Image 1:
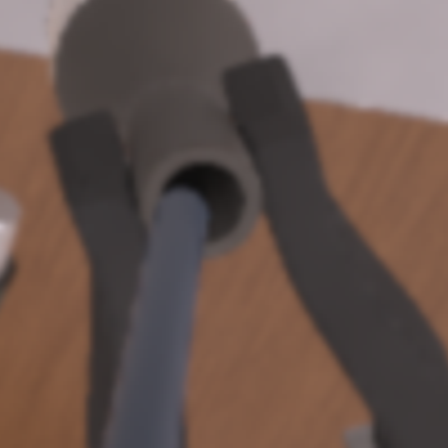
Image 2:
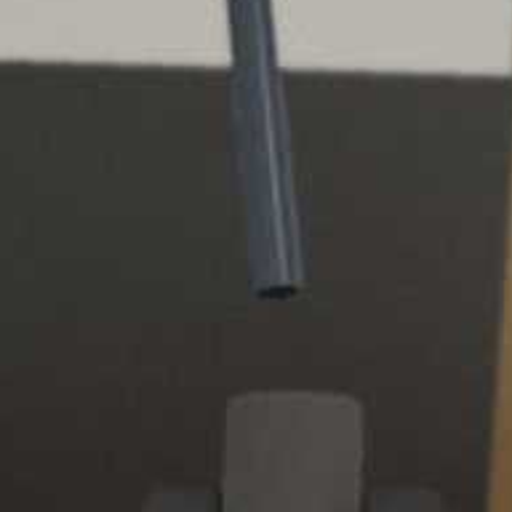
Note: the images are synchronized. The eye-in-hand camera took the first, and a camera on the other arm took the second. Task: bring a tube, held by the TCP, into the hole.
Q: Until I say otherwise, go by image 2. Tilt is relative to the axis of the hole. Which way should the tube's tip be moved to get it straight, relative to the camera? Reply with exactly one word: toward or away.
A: away

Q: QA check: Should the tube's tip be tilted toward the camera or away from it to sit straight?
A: The tip should be tilted 3° away from the camera.

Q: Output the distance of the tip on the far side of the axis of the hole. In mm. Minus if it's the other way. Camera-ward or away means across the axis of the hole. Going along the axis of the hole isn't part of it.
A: 3.3

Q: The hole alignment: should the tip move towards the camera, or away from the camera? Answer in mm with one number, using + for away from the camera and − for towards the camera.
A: -3.3

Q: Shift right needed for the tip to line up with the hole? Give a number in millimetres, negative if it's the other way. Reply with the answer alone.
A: 2.1

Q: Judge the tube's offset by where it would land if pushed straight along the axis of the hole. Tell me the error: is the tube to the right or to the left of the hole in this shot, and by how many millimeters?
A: To the left, 2.1 millimeters

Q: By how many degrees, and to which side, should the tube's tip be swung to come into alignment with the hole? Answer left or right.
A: 7 degrees, left
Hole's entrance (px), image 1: [202, 202]
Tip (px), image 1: [180, 216]
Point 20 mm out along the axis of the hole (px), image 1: [222, 263]
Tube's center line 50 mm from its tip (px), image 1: [147, 411]
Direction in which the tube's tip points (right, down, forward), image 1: [0.01, -0.20, 0.98]
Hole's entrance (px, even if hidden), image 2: [294, 403]
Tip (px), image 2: [277, 292]
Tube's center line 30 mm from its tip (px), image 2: [252, 35]
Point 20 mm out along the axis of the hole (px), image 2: [300, 206]
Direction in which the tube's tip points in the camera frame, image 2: [0.12, 0.93, -0.35]
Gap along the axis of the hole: 11.9 mm
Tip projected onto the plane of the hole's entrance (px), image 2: [273, 409]
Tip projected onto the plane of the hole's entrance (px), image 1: [170, 182]
